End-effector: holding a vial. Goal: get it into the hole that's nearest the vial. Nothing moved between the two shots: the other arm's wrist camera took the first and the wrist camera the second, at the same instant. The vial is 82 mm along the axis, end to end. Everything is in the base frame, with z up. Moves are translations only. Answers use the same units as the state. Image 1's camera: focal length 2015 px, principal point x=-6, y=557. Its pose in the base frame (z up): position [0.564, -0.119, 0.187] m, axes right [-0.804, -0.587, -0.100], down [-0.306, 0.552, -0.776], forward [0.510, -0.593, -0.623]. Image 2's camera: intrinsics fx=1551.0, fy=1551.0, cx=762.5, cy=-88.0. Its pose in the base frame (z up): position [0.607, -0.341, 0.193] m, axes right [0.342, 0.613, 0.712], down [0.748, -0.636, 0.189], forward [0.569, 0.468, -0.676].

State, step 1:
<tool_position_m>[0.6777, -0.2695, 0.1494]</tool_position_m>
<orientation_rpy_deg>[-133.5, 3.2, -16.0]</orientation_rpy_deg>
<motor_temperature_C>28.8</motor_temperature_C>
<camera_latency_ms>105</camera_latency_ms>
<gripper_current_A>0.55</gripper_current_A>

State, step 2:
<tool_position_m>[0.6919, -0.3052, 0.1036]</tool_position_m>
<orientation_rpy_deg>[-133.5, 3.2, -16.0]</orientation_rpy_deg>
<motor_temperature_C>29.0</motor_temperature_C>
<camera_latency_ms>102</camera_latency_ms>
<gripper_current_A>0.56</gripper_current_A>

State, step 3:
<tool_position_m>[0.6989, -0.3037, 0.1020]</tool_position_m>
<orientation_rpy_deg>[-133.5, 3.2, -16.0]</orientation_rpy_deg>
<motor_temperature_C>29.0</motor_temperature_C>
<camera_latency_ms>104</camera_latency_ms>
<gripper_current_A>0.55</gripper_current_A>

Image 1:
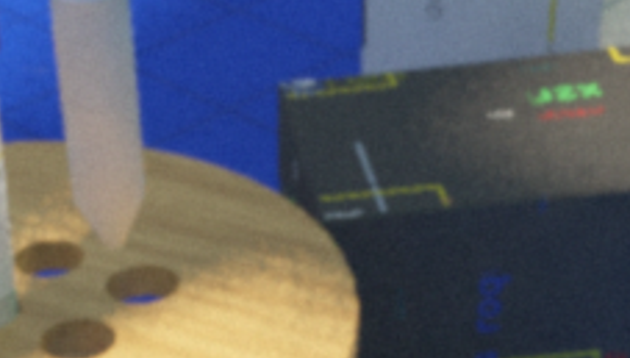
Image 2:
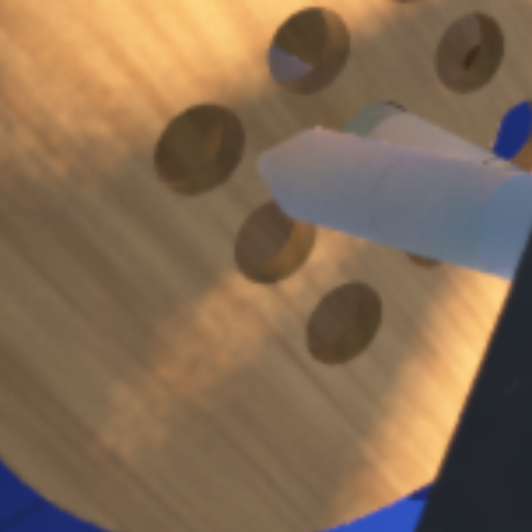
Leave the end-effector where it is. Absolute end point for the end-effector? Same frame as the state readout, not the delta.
[0.6989, -0.3037, 0.1020]

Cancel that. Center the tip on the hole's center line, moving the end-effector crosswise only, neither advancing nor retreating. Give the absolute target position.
[0.6968, -0.3067, 0.1020]
